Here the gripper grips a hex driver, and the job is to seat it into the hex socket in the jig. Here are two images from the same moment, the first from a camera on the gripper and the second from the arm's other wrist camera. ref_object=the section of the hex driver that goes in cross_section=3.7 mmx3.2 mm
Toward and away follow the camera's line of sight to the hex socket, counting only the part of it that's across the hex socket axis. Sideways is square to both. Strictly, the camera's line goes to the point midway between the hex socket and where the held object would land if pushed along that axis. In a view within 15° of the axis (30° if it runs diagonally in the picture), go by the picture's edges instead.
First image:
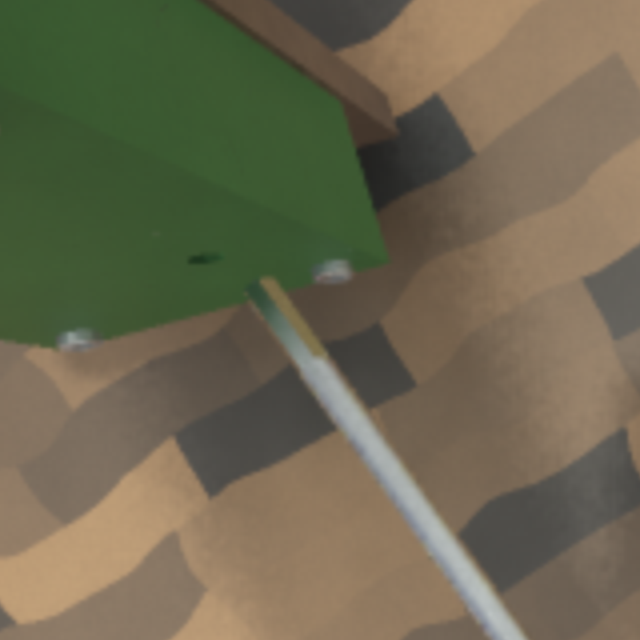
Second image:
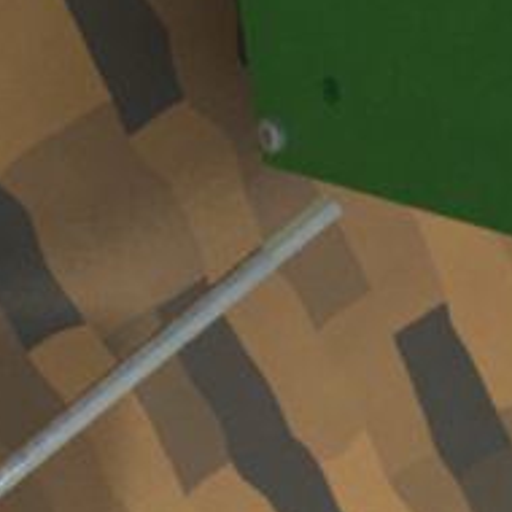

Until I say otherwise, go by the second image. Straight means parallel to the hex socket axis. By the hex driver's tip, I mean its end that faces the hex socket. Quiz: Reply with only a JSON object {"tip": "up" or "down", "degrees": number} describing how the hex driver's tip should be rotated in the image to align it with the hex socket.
{"tip": "down", "degrees": 21}

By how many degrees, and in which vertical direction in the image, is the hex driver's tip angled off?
21° up

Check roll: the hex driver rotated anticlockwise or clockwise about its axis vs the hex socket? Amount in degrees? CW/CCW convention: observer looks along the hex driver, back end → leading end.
Hard to tell from this view: somewhere between 26 deg clockwise and 9 deg anticlockwise. A closer look or another angle would help.

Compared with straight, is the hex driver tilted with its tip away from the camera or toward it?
It's tilted with its tip toward the camera.

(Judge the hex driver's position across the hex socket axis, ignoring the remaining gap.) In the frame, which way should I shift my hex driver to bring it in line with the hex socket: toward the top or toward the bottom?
top

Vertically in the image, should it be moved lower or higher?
Higher

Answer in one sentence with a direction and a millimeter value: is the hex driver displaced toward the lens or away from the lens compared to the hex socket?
It is displaced 8.2 mm toward the lens.
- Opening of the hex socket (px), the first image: [205, 258]
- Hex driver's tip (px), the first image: [258, 286]
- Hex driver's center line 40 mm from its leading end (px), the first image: [485, 603]
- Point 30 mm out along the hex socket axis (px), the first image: [292, 518]
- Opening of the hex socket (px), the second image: [330, 91]
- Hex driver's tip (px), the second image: [334, 202]
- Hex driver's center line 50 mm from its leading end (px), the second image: [18, 463]
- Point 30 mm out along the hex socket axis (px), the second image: [109, 177]
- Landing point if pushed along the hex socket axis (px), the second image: [393, 180]
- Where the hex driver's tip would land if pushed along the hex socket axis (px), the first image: [233, 211]
